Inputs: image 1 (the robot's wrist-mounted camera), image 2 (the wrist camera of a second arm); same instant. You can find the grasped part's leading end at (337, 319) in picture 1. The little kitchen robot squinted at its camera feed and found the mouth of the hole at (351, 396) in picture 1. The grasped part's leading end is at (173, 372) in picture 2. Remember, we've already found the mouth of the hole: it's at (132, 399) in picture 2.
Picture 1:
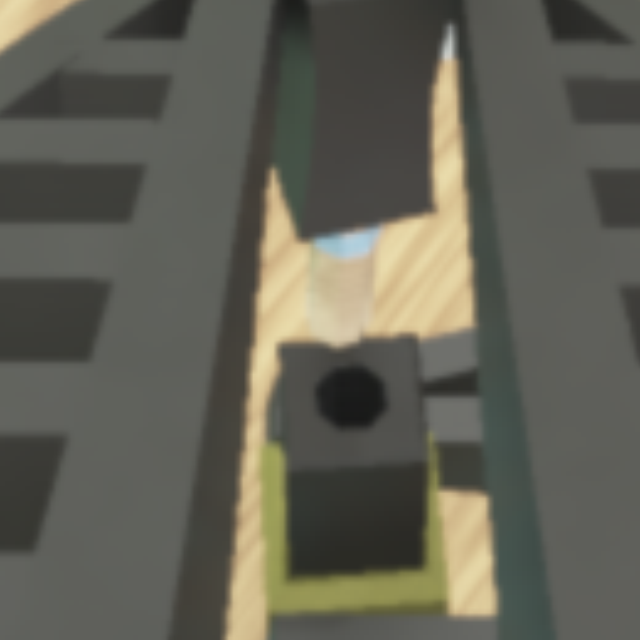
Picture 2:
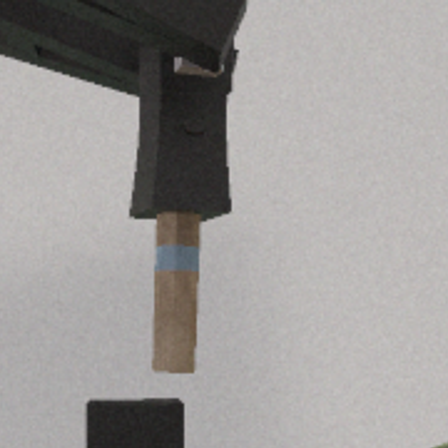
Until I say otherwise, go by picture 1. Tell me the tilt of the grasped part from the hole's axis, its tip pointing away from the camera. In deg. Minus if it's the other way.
-2
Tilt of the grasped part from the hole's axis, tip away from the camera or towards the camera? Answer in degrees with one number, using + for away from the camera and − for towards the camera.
-2
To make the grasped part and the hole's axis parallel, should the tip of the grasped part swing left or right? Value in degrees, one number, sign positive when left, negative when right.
-3
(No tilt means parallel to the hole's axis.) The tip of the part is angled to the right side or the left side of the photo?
It is angled to the left side.
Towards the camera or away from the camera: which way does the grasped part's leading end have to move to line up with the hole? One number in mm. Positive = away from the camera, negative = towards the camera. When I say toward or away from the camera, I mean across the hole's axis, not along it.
-3.5
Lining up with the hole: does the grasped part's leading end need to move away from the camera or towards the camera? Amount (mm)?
towards, 3.5 mm
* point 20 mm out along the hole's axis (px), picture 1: (351, 182)
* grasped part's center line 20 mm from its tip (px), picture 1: (356, 84)
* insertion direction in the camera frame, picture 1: [-0.01, 0.66, 0.75]
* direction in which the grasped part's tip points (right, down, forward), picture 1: [-0.06, 0.69, 0.72]
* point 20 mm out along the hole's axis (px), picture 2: (130, 150)
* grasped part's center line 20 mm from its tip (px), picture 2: (181, 120)
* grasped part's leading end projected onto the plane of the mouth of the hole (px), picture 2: (173, 398)
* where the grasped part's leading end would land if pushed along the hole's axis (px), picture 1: (338, 340)
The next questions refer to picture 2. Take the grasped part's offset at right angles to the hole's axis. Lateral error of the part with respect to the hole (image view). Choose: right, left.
Right
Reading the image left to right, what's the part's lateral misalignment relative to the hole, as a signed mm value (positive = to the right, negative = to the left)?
+3.5 mm
